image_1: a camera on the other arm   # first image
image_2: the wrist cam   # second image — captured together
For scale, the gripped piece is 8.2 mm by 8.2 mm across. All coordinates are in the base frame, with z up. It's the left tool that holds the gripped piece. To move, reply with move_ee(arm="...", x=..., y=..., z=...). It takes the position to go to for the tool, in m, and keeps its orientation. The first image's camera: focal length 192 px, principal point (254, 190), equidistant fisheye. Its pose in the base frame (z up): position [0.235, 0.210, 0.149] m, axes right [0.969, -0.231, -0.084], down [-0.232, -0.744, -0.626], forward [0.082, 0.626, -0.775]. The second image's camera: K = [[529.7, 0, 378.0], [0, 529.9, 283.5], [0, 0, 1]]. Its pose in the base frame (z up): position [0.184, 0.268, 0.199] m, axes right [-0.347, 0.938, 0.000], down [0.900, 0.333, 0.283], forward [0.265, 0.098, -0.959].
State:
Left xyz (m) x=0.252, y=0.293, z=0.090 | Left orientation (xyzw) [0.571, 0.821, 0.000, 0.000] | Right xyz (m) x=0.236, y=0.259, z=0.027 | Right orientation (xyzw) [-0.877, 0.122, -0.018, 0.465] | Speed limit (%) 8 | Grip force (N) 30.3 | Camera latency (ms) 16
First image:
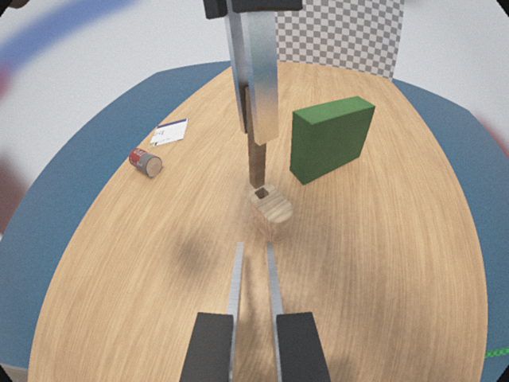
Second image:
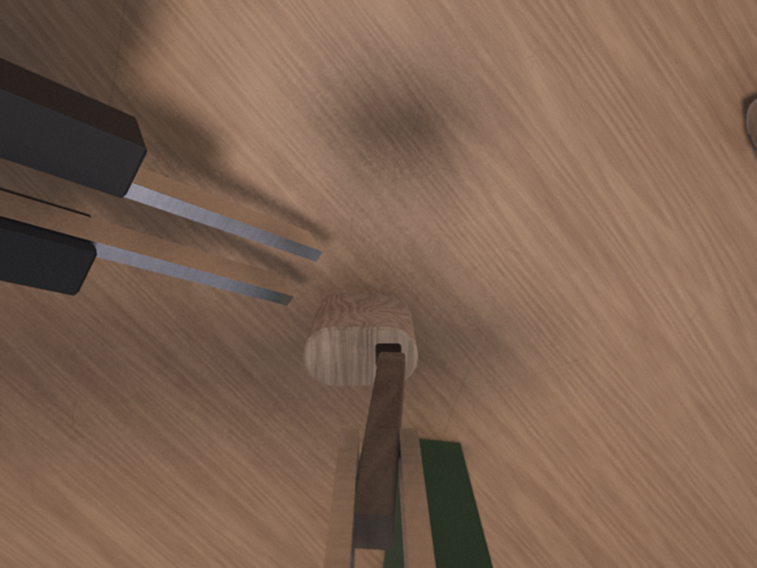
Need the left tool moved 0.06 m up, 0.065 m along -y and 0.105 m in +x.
move_ee(arm="left", x=0.357, y=0.228, z=0.150)
